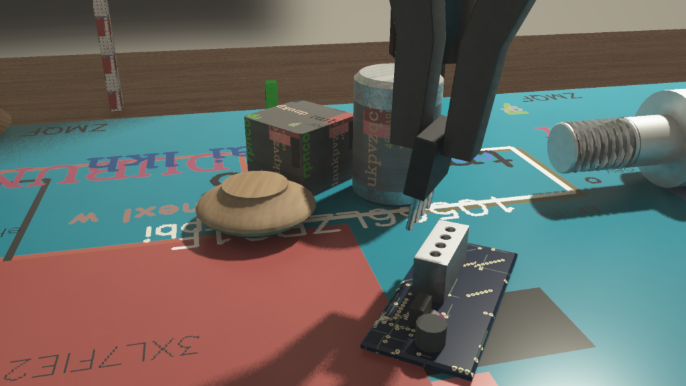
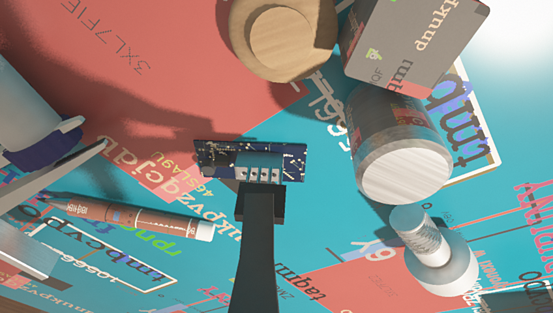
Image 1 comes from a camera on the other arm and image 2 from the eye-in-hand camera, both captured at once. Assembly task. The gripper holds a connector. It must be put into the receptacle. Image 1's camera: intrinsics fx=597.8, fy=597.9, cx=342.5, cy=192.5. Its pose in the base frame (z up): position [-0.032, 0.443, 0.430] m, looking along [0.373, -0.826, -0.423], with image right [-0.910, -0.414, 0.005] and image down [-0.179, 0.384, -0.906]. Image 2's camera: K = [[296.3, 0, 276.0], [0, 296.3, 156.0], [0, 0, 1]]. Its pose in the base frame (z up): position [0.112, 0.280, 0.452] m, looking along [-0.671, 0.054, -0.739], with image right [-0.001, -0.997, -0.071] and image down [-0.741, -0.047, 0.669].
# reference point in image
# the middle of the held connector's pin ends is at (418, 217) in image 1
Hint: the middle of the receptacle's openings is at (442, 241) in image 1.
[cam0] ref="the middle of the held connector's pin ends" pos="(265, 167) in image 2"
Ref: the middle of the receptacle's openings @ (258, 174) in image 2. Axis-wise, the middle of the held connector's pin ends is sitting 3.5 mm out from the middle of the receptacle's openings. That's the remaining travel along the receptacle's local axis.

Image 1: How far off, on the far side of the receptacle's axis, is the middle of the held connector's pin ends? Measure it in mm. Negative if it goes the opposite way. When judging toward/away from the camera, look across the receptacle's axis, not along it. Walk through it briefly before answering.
Image 1: tip at (418, 217), receptacle at (442, 241)
Image 2: tip at (265, 167), receptacle at (258, 174)
Let g be the gap along the axis, d the offset away from image 1's camera, and s the offset to the right in image 1
s ≈ -7.5 mm
In image 1 it looks 6.1 mm out along the axis: 0.87 g + 0.49 d + 0.01 s = 6.1
In image 2 it looks 2.7 mm across the axis (right is positive): 0.92 d + 0.4 s = 2.7
Solving: g = 3.6 mm, d = 6.2 mm
=> +6.2
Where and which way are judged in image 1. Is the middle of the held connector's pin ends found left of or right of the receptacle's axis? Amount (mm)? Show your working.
Tip at (418, 217), receptacle at (442, 241)
Gap along the axis ≈ 3.5 mm
Pushed straight in, it lands at (417, 228)
Its miss has a component of 26.4 px left
Scale that way ≈ 3.51 px/mm
Offset = 26.4 / 3.51 = 7.5 mm
=> 7.5 mm left
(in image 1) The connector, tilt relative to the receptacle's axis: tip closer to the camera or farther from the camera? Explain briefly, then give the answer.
If it were straight, the connector would be seen about 63° from end-on
It's seen about 61° from end-on
Its rear end leans 63 - 61 = 2° closer to the camera, so its tip points farther from the camera
=> Farther
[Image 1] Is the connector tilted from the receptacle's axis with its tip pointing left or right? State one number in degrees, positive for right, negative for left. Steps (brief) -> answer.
Tip at (418, 217)
20 mm back along its center line: (432, 156)
If it were straight, that would be at (422, 153)
The difference has a component of 10.5 px right
At about 3.66 px/mm, that's 10.5 / 3.66 = 2.9 mm
Its rear end leans asin(2.9 / 20) = 8° that way, so its tip points left
=> -8
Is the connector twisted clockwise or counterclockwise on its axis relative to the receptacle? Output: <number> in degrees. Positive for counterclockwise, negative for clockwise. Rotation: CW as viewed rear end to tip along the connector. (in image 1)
-2
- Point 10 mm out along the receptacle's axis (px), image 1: (445, 209)
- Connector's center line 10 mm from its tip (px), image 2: (263, 184)
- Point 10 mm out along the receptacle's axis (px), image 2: (256, 188)
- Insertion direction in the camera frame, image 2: [0.07, -0.67, 0.74]
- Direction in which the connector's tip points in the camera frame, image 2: [0.07, -0.77, 0.63]
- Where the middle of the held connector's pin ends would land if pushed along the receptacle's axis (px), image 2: (266, 162)
